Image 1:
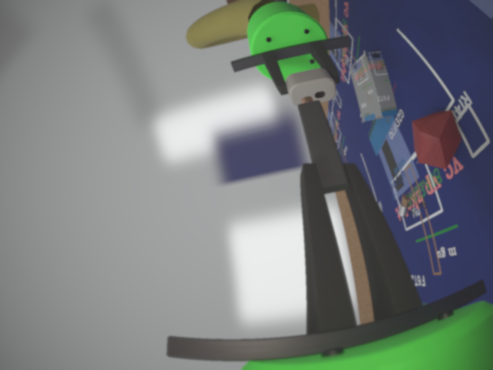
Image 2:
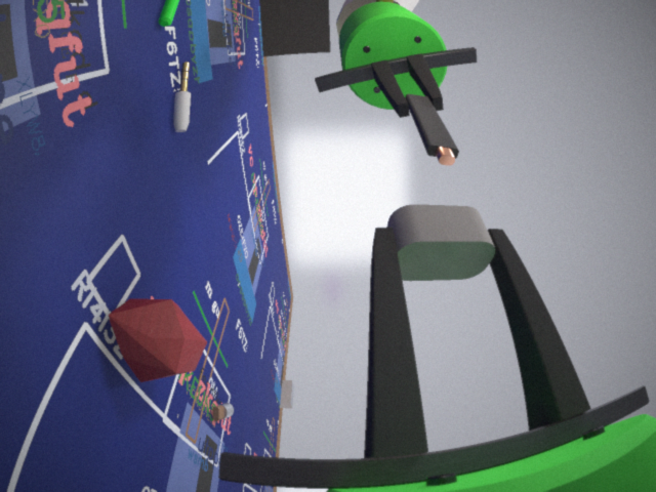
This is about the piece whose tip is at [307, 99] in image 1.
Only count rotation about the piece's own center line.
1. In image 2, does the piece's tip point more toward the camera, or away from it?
Toward
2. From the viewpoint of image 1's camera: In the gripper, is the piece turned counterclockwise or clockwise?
Counterclockwise
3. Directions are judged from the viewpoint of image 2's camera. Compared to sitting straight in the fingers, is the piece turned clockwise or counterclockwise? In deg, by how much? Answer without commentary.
Clockwise, 19 degrees
